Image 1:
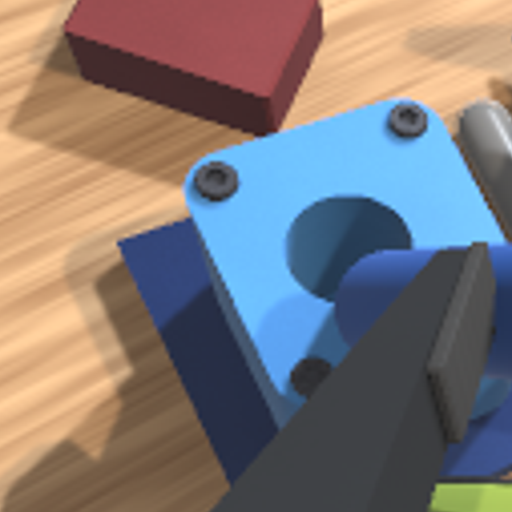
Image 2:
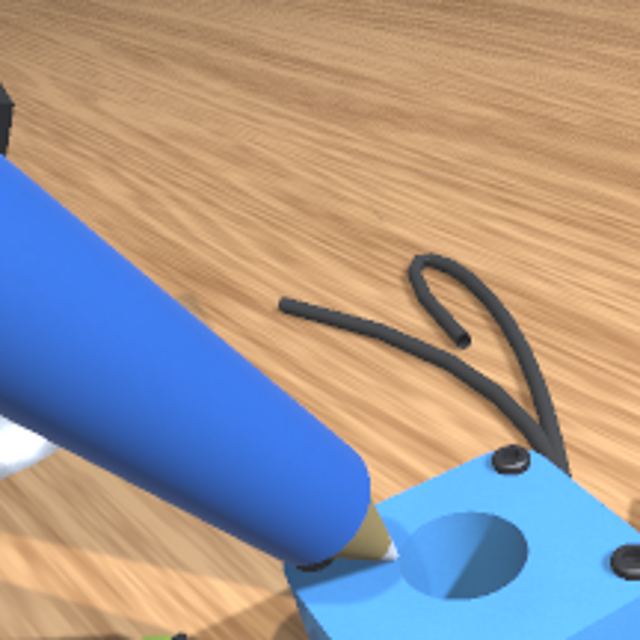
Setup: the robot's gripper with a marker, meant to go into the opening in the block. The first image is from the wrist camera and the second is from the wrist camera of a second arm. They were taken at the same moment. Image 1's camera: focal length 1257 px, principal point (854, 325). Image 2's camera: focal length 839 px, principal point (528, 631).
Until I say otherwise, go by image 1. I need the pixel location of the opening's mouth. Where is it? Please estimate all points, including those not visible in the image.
(350, 248)
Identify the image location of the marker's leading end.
(337, 307)
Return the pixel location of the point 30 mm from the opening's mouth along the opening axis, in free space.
(343, 163)
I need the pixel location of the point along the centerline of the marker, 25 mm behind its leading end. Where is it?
(400, 308)
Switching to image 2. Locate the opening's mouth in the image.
(463, 553)
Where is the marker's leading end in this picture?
(392, 555)
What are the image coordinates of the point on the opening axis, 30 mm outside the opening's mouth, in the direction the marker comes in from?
(435, 380)
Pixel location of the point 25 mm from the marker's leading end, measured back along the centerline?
(299, 493)
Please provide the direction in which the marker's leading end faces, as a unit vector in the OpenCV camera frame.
[0.32, 0.23, 0.92]
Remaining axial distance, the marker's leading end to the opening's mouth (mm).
1 mm
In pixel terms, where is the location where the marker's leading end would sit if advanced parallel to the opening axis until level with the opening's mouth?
(393, 558)
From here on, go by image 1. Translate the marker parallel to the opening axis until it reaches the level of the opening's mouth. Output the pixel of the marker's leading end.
(337, 308)
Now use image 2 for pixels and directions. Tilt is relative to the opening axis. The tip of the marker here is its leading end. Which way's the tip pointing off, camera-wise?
Away from the camera.
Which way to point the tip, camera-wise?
Toward the camera.
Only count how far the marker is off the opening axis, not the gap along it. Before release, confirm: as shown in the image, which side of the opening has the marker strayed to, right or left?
Left
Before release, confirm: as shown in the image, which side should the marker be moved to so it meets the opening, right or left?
Right
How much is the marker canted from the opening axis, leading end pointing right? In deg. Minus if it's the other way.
21
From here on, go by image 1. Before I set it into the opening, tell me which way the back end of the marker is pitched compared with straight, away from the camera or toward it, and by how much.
Toward the camera by 24°
